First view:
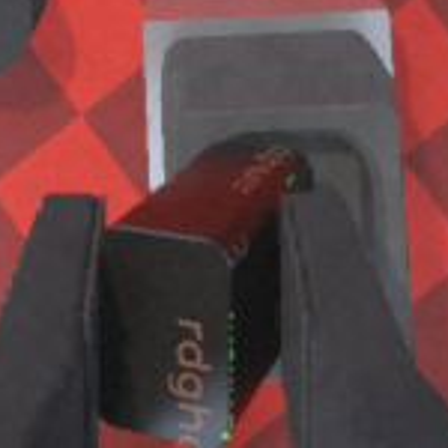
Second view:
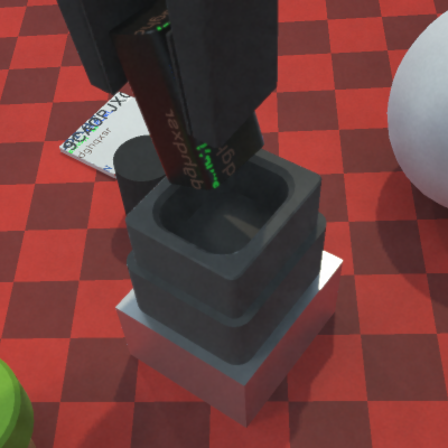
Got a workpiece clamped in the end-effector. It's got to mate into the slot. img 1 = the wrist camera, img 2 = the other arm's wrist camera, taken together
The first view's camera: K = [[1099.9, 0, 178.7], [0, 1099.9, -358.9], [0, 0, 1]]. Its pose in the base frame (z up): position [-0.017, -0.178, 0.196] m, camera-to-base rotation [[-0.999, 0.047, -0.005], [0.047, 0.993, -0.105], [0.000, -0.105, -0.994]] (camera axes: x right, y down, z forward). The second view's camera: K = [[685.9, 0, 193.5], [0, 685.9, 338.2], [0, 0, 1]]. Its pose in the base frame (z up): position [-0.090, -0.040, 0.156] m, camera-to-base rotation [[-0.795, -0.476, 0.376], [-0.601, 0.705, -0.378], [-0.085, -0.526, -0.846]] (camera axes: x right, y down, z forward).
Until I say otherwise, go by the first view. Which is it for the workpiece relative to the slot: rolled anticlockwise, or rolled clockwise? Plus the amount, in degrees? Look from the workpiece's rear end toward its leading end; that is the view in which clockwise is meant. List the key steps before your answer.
Across its leading end, its midline runs from [203, 216] to [314, 232]
Matched to the slot, that would run from [203, 219] to [314, 229]
So it's rolled about 3° clockwise
Final answer: 3 degrees clockwise
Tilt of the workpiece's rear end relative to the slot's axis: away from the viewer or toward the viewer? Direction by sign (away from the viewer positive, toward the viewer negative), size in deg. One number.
-8
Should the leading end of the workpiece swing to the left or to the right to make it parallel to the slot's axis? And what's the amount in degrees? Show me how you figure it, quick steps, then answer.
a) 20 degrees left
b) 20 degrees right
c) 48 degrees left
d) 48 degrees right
Leading end at [257, 224]
30 mm back along its center line: [165, 329]
If it were straight, that would be at [280, 358]
The difference has a component of 108.7 px to the left
At about 10.49 px/mm, that's 108.7 / 10.49 = 10.4 mm
Its rear end leans asin(10.4 / 30) = 20° that way, so its leading end points to the right
Final answer: a
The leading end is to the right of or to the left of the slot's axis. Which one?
Left
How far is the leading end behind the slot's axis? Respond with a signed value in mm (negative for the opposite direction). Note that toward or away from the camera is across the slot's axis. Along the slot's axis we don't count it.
-4.8
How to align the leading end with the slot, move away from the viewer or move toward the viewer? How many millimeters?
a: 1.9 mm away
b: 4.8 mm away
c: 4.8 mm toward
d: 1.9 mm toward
b
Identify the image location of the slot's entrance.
[293, 243]
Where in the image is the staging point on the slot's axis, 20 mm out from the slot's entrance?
[313, 326]
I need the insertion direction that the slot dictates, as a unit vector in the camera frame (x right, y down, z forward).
[0.00, 0.10, 0.99]
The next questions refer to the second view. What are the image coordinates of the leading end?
[216, 162]
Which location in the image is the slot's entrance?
[223, 197]
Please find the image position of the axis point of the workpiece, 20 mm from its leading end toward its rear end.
[184, 69]
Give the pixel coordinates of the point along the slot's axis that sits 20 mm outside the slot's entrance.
[218, 120]
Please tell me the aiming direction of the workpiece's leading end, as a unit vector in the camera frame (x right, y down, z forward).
[0.32, 0.71, 0.63]
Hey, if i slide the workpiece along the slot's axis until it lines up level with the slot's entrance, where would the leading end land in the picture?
[217, 176]
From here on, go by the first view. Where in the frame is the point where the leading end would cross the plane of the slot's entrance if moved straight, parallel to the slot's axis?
[255, 210]
